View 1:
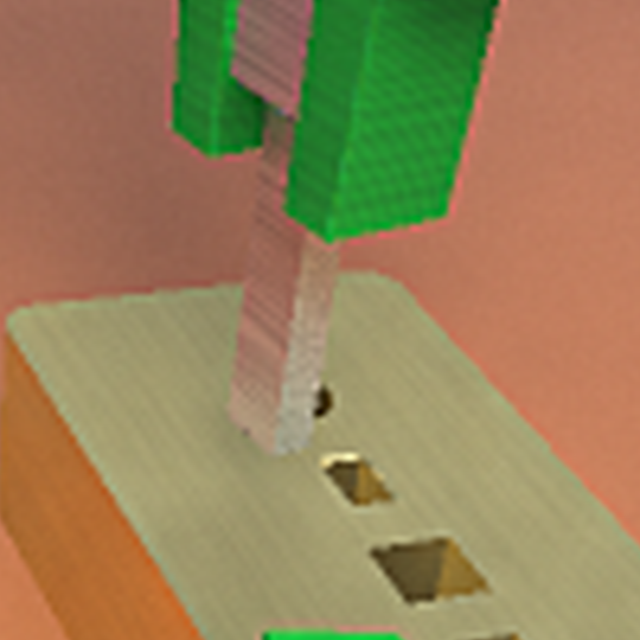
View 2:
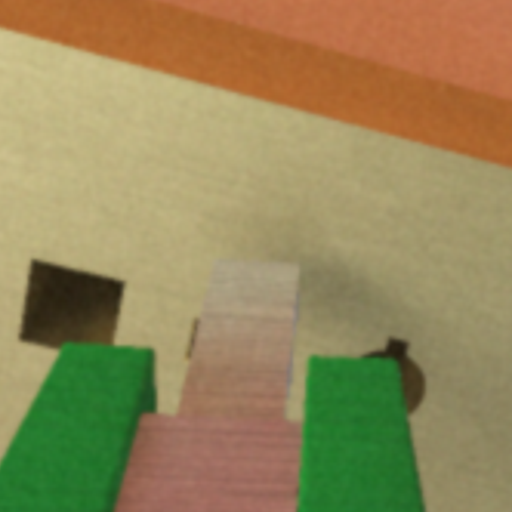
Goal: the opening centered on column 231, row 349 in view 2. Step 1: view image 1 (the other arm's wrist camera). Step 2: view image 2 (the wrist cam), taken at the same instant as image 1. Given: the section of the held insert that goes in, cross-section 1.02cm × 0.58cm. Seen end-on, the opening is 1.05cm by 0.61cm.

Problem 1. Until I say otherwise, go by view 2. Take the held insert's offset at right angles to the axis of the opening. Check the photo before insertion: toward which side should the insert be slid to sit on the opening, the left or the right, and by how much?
The left, 1.7 mm
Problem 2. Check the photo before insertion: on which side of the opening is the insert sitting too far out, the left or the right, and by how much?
The right, 1.7 mm
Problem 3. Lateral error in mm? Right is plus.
1.7 mm
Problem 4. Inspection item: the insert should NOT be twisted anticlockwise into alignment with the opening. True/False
True
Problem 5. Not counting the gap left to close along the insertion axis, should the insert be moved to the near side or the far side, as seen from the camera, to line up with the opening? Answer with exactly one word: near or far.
far
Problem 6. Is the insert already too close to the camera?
Yes
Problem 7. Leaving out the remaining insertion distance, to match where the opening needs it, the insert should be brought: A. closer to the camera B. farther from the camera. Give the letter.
B
